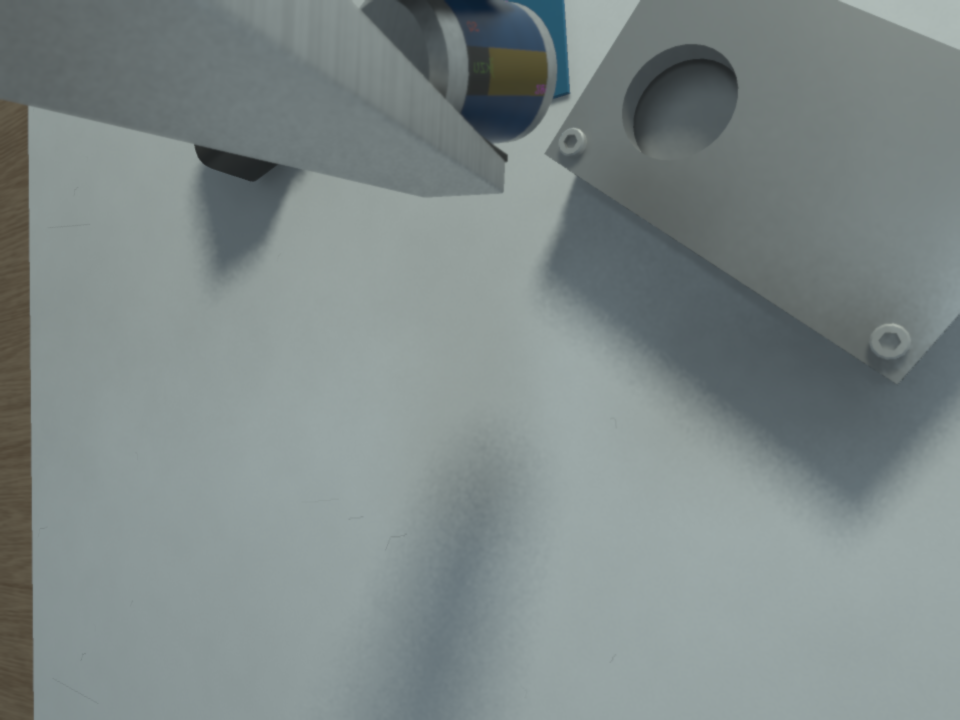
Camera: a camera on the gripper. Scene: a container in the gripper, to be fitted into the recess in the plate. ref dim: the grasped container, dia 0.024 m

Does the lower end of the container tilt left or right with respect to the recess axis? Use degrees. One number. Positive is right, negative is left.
12
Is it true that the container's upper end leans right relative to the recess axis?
no
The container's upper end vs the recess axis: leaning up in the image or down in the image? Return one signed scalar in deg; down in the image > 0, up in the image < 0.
18
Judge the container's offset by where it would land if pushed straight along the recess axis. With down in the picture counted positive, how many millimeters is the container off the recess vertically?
3.3 mm
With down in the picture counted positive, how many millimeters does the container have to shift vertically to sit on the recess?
-3.3 mm
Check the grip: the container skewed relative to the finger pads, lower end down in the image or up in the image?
up
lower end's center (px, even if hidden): (510, 75)
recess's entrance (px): (677, 102)
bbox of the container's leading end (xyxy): [470, 15, 553, 130]
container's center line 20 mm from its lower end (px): (435, 72)
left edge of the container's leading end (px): (471, 87)
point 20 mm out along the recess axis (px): (648, 64)
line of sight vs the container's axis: 39 degrees
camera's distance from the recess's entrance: 16.6 cm
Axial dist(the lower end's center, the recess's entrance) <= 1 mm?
no
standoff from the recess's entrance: 36.1 mm
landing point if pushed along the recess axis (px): (585, 136)
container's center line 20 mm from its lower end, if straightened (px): (451, 26)
